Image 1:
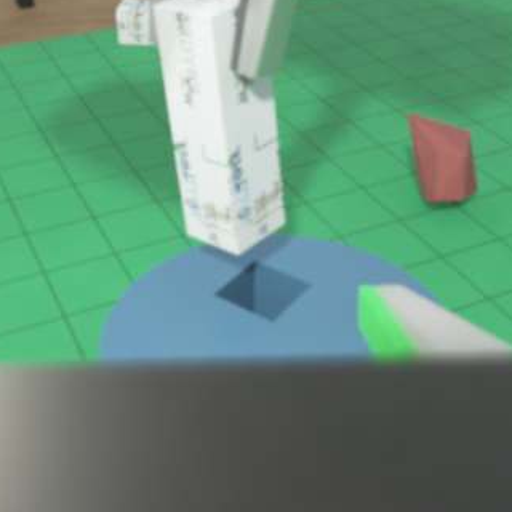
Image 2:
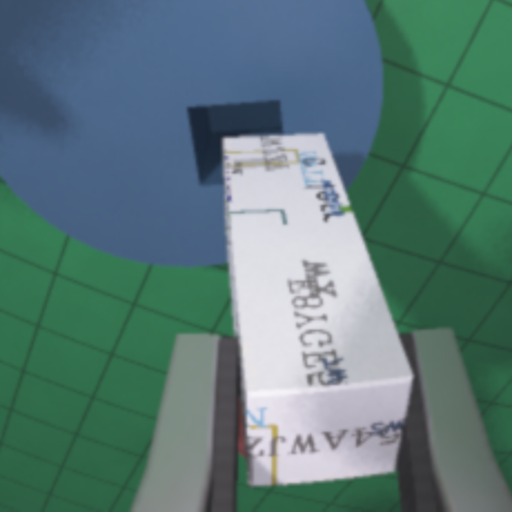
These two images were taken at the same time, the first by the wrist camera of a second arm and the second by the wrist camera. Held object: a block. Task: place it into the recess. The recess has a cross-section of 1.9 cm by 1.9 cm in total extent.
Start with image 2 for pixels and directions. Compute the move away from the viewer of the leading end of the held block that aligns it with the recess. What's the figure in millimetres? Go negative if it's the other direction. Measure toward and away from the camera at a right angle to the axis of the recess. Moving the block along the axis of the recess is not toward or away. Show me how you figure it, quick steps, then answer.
Image 2: leading end at (273, 178), recess at (238, 144)
Image 1: leading end at (236, 230), recess at (263, 289)
Let g be the gap along the axis, d the offset away from image 2's camera, and s the offset to the right in image 2
s ≈ 7.2 mm
In image 2 it looks 5.4 mm out along the axis: 0.48 g + 0.87 d - 0.04 s = 5.4
In image 1 it looks 15.3 mm out along the axis: 0.78 g + 0.44 d + 0.43 s = 15.3
Solving: g = 17.4 mm, d = -3.0 mm
Final answer: 3.0

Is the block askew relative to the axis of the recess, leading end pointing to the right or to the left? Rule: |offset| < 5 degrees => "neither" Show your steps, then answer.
Leading end at (273, 178)
50 mm back along its center line: (313, 372)
If it were straight, that would be at (265, 379)
The difference has a component of 47.2 px to the right
At about 8.02 px/mm, that's 47.2 / 8.02 = 5.9 mm
Its tail end leans asin(5.9 / 50) = 7° that way, so its leading end points to the left
Final answer: left

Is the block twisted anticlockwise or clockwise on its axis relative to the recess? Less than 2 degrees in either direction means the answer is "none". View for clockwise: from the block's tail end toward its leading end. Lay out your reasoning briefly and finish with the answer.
Across its leading end, its midline runs from (226, 180) to (319, 175)
Matched to the recess, that would run from (226, 184) to (319, 171)
So it's rolled about 6° clockwise
Final answer: clockwise

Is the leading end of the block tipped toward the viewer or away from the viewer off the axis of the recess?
away
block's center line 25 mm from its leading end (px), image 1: (226, 143)
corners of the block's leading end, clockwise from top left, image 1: (190, 235), (234, 207), (282, 224), (238, 254)
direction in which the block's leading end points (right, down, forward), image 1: [0.10, 0.88, 0.47]
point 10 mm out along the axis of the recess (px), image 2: (235, 169)
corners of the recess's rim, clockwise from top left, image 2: (186, 106), (279, 99), (288, 179), (199, 185)
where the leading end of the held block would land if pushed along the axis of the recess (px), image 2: (274, 134)
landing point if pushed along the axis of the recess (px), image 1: (236, 282)

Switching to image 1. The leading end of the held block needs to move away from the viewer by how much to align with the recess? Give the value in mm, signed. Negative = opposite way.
-3.1

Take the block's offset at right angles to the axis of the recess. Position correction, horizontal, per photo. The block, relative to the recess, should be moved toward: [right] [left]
Right

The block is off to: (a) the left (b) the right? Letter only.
a
